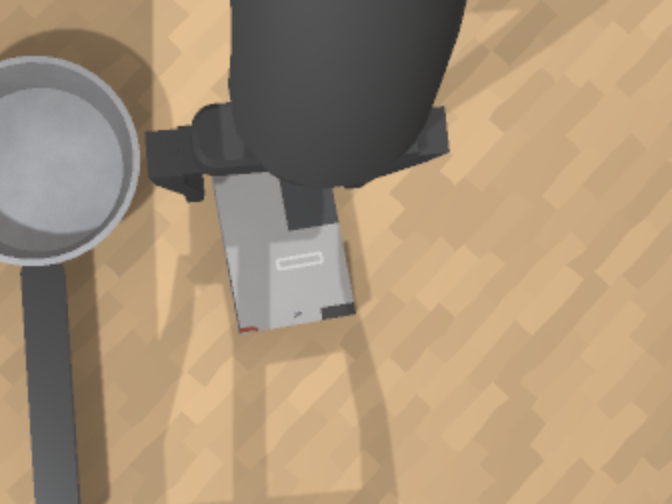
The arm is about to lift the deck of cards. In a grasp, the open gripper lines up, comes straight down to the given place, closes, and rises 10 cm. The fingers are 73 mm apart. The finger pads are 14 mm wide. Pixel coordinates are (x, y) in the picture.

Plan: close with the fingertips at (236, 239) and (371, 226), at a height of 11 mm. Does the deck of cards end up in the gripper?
No
